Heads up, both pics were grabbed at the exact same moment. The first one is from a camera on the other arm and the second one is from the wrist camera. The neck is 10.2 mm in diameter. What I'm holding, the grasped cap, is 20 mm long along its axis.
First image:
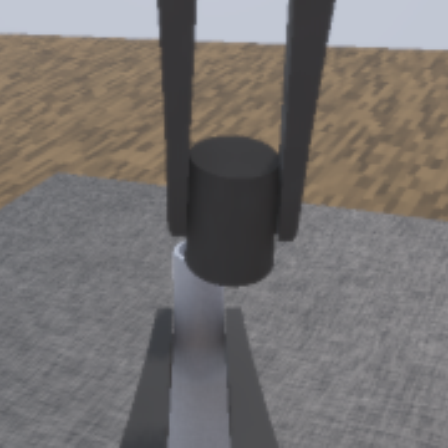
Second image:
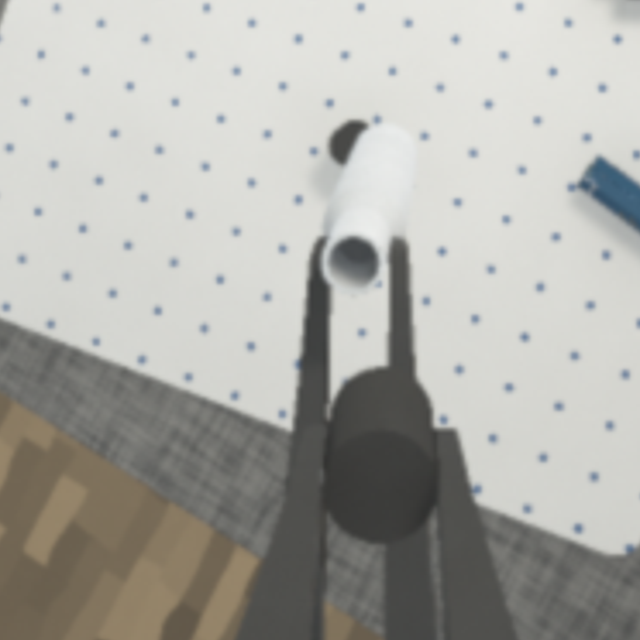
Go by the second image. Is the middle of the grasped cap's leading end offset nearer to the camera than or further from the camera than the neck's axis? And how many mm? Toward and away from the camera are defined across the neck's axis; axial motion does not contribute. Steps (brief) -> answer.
The second image: leading end at (381, 416), neck at (353, 263)
The first image: leading end at (228, 260), neck at (199, 249)
Let g be the gap along the axis, d the offset away from the second image's camera, and s the offset to the right in the second image
s ≈ 9.2 mm
In the second image it looks 19.9 mm out along the axis: 0.26 g + 0.96 d - 0.08 s = 19.9
In the first image it looks -1.7 mm out along the axis: 0.9 g - 0.43 d - 0.09 s = -1.7
Solving: g = 8.2 mm, d = 19.3 mm
Answer: Further, 19.3 mm
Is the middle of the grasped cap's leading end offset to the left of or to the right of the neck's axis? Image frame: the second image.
Right
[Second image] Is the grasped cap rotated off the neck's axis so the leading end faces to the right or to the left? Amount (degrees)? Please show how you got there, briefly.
Leading end at (381, 416)
10 mm back along its center line: (381, 450)
If it were straight, that would be at (377, 444)
The difference has a component of 4.6 px to the right
At about 6.99 px/mm, that's 4.6 / 6.99 = 0.7 mm
Its tail end leans asin(0.7 / 10) = 4° that way, so its leading end points to the left
Answer: Left, 4 degrees
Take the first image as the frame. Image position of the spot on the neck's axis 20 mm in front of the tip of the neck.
(199, 151)
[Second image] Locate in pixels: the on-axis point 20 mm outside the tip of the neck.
(342, 300)
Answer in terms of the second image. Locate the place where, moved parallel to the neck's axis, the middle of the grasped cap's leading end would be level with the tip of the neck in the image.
(384, 396)
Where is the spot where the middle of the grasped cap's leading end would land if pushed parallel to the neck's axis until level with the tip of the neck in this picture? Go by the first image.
(228, 306)
